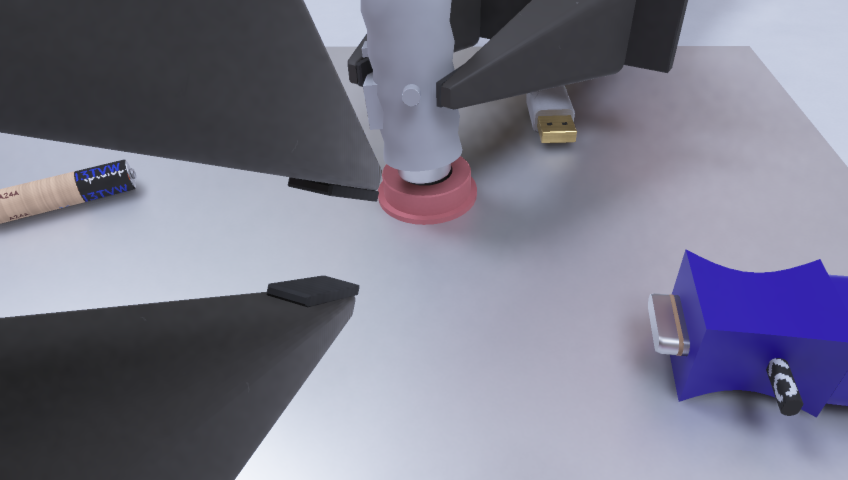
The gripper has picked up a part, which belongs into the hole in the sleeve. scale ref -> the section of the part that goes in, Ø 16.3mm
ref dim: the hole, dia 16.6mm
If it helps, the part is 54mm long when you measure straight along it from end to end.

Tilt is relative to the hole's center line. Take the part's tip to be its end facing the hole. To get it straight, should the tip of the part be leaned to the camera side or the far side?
Lean it 5.7° to the far side.

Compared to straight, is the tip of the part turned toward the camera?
Yes

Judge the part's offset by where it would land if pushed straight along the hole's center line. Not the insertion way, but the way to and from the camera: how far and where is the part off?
5.1 mm too close to the camera
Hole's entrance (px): (426, 170)
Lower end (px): (424, 171)
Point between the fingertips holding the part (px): (396, 85)
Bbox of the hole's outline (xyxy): [400, 156, 452, 185]
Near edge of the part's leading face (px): (425, 183)
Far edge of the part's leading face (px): (424, 159)
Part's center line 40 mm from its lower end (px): (409, 38)
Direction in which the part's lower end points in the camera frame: [0.10, 0.83, 0.55]
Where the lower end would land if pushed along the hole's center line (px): (425, 179)
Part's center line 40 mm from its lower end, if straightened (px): (417, 42)
